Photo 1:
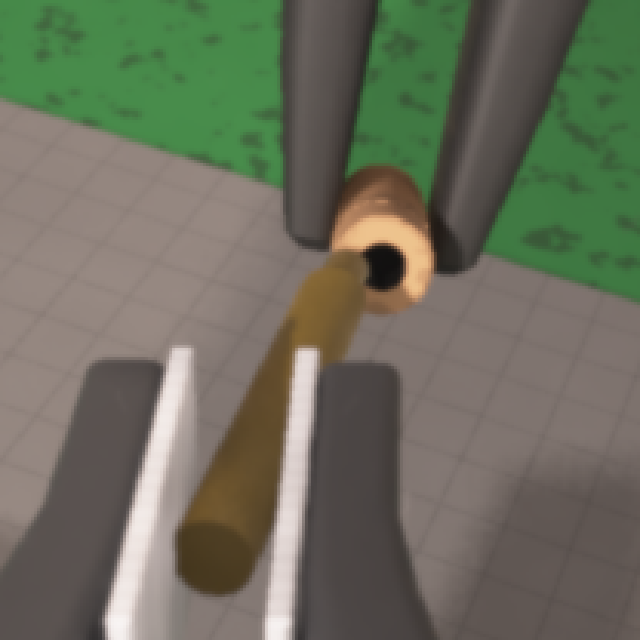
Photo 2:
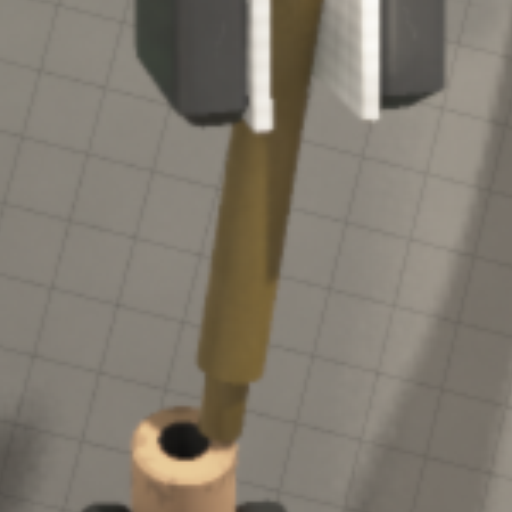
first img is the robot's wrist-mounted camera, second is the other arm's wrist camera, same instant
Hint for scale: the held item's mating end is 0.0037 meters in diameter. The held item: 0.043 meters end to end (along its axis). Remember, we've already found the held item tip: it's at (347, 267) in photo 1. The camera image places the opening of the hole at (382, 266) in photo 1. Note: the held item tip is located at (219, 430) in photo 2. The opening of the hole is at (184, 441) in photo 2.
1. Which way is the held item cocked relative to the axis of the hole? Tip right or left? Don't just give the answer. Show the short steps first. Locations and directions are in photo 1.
Tip at (347, 267)
30 mm back along its center line: (260, 454)
If it were straight, that would be at (343, 373)
The difference has a component of 85.1 px left
At about 14.32 px/mm, that's 85.1 / 14.32 = 5.9 mm
Its rear end leans asin(5.9 / 30) = 11° that way, so its tip points right
Answer: Right
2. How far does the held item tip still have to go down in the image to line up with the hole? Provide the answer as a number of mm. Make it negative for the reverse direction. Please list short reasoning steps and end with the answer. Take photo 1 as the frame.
Tip at (347, 267), hole at (382, 266)
Gap along the axis ≈ 0.6 mm
Pushed straight in, it lands at (347, 265)
Its miss has a component of 1.7 px up in the image
Scale that way ≈ 11.31 px/mm
Offset = 1.7 / 11.31 = 0.2 mm
Answer: +0.2
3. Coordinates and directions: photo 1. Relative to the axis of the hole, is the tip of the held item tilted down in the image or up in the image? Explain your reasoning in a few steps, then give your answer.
Tip at (347, 267)
30 mm back along its center line: (260, 454)
If it were straight, that would be at (343, 373)
The difference has a component of 84.8 px down in the image
At about 13.68 px/mm, that's 84.8 / 13.68 = 6.2 mm
Its rear end leans asin(6.2 / 30) = 12° that way, so its tip points up in the image
Answer: Up
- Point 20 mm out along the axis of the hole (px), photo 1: (385, 332)
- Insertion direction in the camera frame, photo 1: [-0.05, -0.17, 0.98]
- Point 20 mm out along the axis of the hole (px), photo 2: (185, 241)
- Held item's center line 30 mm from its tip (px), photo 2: (273, 84)
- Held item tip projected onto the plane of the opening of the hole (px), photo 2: (219, 436)
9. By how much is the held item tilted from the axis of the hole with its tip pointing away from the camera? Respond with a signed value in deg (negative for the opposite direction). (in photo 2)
-15
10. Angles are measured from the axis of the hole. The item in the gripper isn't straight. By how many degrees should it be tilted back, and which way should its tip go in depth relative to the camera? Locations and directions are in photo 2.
15°, tip away from the camera
